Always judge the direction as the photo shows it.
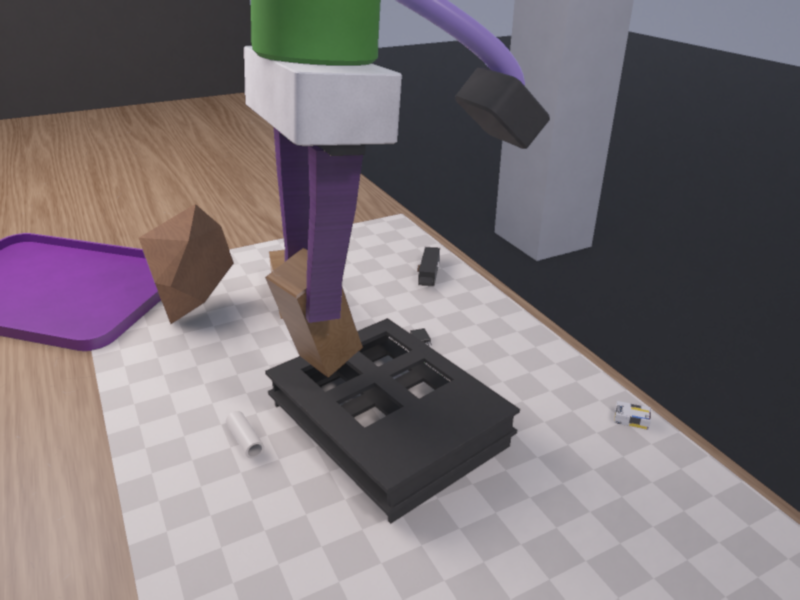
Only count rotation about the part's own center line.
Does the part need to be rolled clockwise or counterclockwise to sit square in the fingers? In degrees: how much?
Clockwise, 18.4 degrees
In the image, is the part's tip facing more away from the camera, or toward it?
Away
